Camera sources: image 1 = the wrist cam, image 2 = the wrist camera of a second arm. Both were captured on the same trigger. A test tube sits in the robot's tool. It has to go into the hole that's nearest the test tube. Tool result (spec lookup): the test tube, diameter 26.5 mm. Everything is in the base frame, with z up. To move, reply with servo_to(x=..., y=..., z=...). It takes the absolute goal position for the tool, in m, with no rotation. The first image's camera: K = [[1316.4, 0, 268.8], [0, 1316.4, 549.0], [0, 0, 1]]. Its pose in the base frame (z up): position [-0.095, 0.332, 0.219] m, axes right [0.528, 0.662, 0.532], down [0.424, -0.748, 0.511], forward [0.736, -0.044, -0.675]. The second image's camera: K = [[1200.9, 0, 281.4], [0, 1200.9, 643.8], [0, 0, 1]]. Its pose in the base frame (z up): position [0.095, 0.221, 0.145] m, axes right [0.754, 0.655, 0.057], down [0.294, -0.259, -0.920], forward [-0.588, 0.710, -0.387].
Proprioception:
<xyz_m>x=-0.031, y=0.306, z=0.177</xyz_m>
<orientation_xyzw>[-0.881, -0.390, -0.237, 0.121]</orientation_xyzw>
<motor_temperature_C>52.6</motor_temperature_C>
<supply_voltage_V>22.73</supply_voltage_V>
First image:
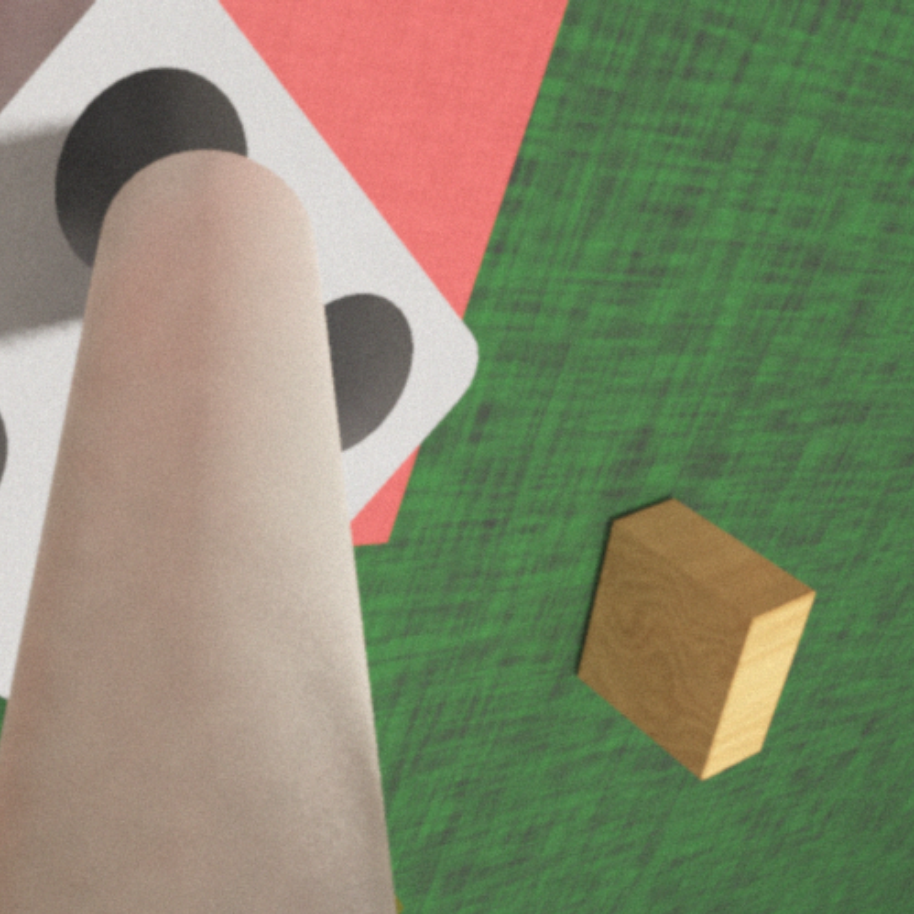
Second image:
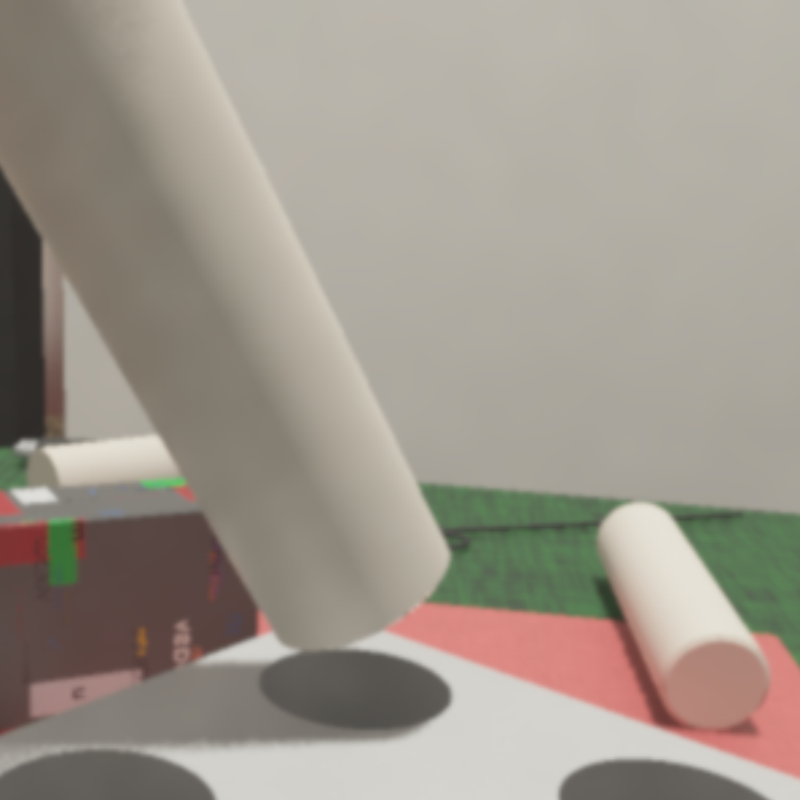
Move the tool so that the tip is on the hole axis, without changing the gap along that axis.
servo_to(x=-0.033, y=0.309, z=0.177)
